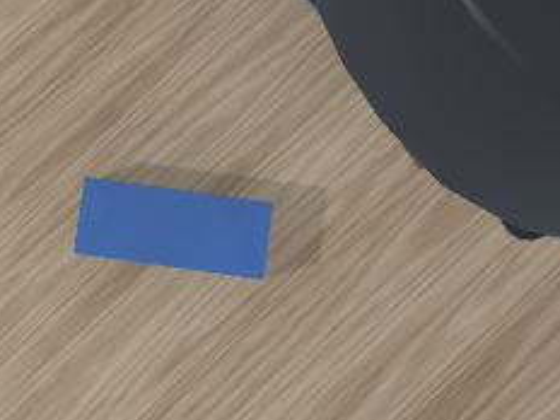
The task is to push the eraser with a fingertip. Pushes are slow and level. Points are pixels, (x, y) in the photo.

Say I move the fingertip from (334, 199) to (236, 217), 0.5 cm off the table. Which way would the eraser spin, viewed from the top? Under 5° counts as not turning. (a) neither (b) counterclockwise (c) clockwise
a
